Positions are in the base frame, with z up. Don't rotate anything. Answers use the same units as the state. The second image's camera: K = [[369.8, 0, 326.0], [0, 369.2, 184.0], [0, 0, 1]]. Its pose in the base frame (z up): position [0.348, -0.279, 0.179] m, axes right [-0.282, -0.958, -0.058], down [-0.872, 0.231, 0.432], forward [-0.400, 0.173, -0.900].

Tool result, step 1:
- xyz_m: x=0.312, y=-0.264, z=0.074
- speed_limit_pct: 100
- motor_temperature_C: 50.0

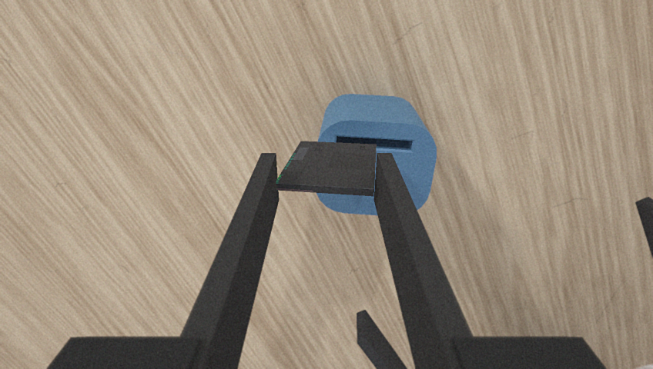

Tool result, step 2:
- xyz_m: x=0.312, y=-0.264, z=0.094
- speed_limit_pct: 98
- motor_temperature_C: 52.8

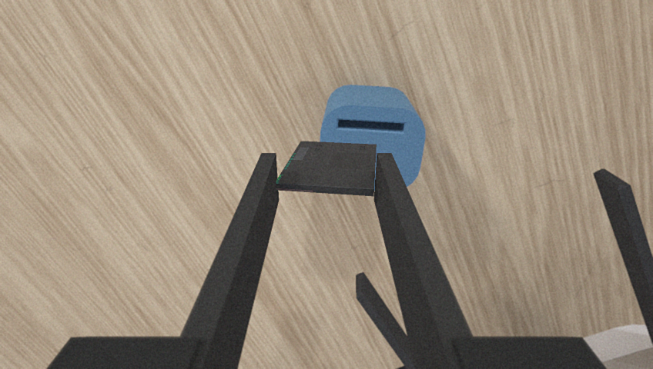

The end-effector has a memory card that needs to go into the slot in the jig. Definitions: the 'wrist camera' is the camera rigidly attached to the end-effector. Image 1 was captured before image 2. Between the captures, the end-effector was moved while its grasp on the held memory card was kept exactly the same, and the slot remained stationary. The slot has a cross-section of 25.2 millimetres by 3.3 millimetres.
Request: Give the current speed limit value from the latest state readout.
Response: 98%
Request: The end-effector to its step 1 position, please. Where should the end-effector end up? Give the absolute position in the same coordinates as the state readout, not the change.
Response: x=0.312, y=-0.264, z=0.074
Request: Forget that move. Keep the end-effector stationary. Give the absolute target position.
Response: x=0.312, y=-0.264, z=0.094
